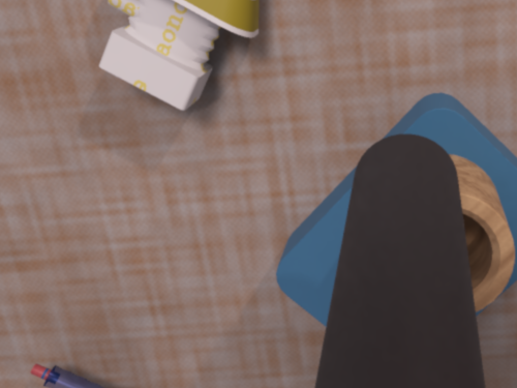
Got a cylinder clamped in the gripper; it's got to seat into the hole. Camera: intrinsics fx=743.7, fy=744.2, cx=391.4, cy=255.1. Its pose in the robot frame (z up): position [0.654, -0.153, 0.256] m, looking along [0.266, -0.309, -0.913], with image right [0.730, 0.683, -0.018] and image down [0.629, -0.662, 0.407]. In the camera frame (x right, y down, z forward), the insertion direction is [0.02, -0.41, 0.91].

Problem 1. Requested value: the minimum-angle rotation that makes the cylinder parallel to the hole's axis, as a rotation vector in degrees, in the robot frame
[-4, -3, 0]

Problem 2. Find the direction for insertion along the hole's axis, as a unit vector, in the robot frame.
[0.00, 0.00, -1.00]

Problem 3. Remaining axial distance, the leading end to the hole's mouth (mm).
8 mm

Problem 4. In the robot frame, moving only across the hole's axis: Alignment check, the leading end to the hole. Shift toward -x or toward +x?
+x

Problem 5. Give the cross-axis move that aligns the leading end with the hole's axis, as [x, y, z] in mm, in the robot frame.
[24.6, -10.4, 0.0]

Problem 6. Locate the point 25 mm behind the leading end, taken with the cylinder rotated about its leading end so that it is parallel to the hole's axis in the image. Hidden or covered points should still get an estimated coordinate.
(405, 219)

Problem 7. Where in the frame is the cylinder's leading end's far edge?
(409, 230)

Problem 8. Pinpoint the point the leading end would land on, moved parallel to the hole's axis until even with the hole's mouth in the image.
(405, 173)

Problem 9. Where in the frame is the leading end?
(405, 183)

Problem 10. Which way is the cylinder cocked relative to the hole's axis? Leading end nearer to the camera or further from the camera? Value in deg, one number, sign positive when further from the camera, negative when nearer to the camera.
-4.6

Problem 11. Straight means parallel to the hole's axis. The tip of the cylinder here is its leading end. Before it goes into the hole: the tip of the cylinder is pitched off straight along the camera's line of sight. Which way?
Toward the lens

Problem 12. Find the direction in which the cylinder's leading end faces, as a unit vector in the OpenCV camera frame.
[0.03, -0.48, 0.88]

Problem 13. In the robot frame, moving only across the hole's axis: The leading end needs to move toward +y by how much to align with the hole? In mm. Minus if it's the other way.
-10

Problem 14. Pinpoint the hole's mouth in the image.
(444, 258)

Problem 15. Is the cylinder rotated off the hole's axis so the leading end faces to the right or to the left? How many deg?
0.9° right

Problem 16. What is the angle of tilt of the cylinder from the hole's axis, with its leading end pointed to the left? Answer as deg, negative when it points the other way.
-0.9

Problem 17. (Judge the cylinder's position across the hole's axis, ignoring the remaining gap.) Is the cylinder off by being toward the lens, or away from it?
Toward the lens, 25 mm.

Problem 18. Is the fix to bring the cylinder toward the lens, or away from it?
Away from the lens, 25 mm.

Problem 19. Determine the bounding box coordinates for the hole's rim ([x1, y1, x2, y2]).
[396, 213, 492, 301]

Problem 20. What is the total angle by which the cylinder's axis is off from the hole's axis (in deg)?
4.7
